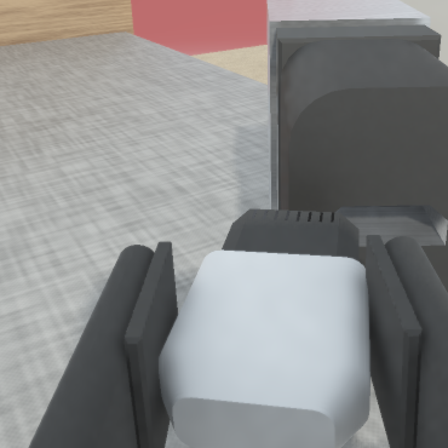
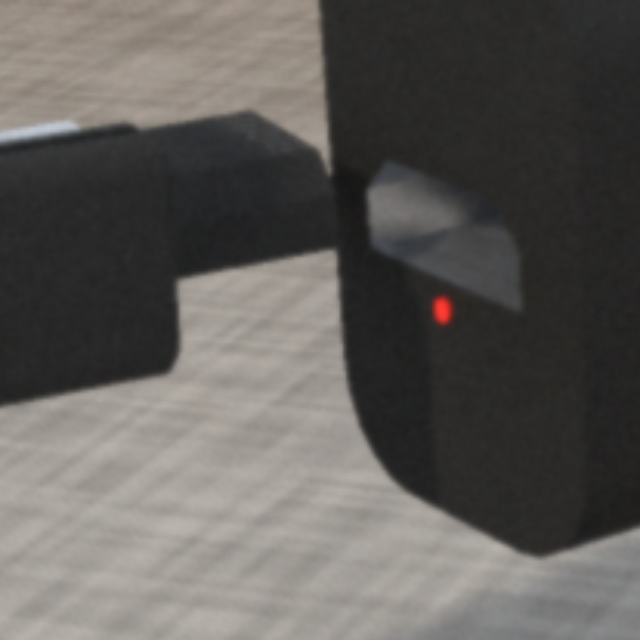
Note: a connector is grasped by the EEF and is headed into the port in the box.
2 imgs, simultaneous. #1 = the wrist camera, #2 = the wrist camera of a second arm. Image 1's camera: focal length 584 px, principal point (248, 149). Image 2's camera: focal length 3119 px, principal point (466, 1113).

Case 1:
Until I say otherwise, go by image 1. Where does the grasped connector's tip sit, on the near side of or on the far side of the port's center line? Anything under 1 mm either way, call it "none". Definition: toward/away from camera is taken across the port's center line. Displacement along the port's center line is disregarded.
near side
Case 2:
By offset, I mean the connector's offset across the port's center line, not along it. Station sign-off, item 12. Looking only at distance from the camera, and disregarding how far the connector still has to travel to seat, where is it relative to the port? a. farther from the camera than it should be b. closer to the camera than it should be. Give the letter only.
b
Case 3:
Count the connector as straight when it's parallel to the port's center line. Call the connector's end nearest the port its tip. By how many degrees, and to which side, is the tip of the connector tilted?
9° to the right
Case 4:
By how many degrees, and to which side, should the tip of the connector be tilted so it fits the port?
9° to the left
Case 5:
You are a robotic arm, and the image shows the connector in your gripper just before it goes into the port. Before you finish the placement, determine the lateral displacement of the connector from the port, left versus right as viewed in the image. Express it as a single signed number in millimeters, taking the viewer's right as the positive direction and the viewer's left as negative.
-16.3 mm
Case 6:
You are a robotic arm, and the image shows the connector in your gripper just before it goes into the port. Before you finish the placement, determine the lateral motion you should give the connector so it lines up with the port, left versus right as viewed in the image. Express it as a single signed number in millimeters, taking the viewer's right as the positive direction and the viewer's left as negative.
+16.3 mm
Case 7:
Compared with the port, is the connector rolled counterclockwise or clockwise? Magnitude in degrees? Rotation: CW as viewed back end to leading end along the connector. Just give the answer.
1° counterclockwise
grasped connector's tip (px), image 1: (294, 229)
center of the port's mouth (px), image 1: (384, 226)
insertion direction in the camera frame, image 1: [0.02, -0.36, 0.93]
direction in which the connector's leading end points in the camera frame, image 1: [0.18, -0.37, 0.91]
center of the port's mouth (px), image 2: (441, 230)
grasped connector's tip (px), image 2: (290, 172)
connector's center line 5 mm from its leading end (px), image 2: (238, 182)
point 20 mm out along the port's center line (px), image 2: (244, 279)
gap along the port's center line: 4.8 mm
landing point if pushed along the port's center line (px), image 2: (334, 162)
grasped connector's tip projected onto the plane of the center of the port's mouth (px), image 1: (293, 217)
